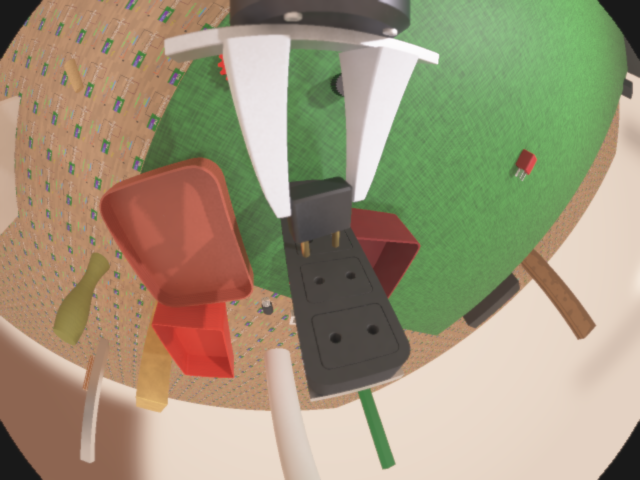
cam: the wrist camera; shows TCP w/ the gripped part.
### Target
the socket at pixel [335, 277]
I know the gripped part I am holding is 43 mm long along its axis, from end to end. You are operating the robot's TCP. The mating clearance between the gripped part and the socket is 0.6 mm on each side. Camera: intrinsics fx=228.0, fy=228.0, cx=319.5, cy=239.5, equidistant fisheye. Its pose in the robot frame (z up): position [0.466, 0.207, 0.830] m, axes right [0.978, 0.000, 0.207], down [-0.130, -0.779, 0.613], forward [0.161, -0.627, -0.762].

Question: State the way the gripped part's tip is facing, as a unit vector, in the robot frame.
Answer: [0.05, -1.00, -0.06]
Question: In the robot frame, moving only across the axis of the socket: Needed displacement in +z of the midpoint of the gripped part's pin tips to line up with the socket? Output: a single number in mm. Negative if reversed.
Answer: 14.9
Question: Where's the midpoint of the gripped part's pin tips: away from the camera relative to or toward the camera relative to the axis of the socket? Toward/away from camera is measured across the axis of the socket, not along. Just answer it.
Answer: Away
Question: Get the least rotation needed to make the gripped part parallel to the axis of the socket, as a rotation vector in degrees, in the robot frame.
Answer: [-3, 0, -3]
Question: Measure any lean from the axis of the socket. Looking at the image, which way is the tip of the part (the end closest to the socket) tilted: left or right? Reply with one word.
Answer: right
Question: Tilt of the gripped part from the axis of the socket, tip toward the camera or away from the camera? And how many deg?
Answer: Away, 4°
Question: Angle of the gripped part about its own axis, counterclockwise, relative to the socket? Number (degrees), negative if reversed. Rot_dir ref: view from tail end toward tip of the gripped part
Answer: 11
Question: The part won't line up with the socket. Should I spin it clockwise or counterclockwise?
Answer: Spin it 11° clockwise.
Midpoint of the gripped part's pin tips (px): (321, 250)
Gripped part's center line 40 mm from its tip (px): (318, 192)
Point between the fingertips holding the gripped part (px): (320, 204)
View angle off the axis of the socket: 42°
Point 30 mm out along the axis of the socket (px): (338, 237)
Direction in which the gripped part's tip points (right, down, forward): [0.04, 0.73, 0.68]
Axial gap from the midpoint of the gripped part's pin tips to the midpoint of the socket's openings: 9.5 mm
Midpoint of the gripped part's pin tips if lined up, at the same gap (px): (336, 266)
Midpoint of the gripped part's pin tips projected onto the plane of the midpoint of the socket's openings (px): (321, 261)
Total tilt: 5°
